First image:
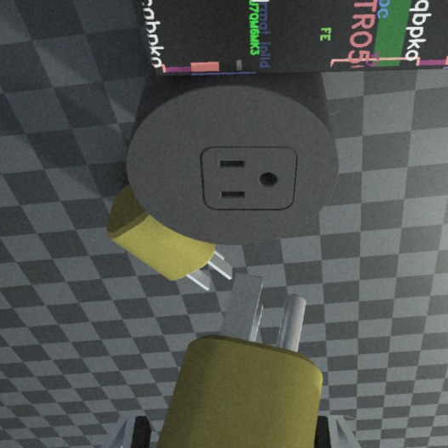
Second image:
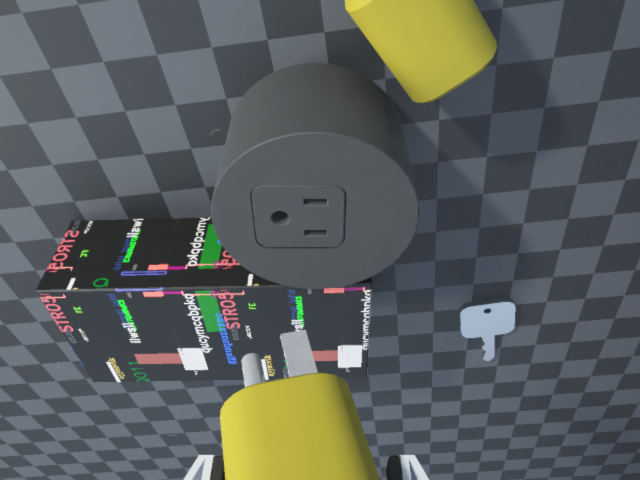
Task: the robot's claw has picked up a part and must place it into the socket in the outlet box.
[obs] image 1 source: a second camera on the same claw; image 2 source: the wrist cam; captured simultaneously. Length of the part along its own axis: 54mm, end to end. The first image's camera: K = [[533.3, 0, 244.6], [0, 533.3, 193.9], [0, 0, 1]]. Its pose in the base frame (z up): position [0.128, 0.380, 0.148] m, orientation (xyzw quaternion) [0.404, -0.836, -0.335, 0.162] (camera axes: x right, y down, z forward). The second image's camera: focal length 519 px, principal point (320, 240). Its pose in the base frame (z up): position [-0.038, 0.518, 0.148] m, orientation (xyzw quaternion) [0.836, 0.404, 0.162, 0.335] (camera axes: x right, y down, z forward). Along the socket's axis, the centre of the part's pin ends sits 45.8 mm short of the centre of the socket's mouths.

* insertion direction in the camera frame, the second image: [0.00, -0.69, 0.72]
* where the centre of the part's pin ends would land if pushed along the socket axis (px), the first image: (266, 166)
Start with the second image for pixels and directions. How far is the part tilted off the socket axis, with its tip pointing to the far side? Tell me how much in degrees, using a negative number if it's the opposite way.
+8
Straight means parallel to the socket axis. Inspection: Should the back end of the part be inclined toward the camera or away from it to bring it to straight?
The back end should be inclined 8° away from the camera.
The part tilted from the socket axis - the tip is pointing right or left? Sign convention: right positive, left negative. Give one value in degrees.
-12
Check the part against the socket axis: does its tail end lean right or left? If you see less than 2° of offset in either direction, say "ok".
right
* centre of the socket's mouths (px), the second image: (299, 218)
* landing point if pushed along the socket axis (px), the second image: (283, 230)
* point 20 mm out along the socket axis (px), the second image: (297, 265)
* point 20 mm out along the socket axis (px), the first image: (248, 228)
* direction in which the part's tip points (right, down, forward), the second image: [-0.22, -0.58, 0.79]
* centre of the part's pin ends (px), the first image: (271, 293)
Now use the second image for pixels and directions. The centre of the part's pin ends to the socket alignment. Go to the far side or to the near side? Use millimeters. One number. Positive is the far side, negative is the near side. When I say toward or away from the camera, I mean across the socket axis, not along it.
-5.7
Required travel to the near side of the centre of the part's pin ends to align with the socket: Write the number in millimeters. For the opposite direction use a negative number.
+5.7
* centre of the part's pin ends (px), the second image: (274, 353)
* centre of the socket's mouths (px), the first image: (248, 179)
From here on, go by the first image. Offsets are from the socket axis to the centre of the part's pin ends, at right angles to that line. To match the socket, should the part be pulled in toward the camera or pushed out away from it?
Pushed out
